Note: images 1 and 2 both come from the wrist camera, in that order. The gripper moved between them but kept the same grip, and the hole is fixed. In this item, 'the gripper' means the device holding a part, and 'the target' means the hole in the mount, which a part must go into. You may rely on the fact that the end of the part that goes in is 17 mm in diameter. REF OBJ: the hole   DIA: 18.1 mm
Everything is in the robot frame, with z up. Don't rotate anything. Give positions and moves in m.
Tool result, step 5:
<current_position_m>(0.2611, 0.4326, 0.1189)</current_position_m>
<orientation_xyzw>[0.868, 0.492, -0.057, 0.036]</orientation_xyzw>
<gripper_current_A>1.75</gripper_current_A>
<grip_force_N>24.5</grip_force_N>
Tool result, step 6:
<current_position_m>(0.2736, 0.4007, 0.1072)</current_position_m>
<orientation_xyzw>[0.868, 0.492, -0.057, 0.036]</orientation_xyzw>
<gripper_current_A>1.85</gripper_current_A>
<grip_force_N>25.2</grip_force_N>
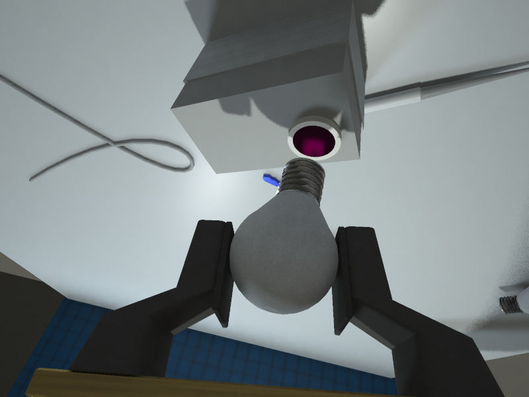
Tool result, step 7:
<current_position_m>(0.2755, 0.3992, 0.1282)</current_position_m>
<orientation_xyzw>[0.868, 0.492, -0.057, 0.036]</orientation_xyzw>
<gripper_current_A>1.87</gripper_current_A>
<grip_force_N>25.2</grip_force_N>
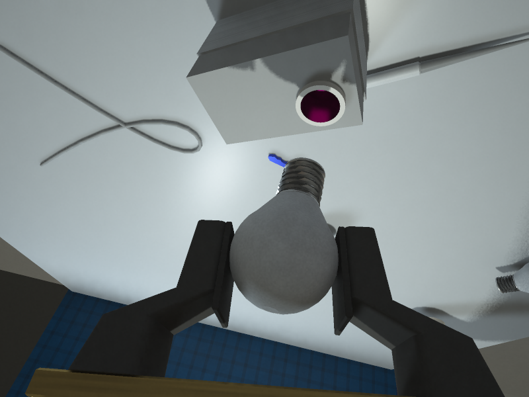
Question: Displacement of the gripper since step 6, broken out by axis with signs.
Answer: (0.0019, -0.0015, 0.0210)

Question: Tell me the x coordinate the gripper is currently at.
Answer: 0.2755

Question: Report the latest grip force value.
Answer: 25.2 N

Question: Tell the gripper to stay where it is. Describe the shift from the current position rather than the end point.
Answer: (0.0000, 0.0000, 0.0000)
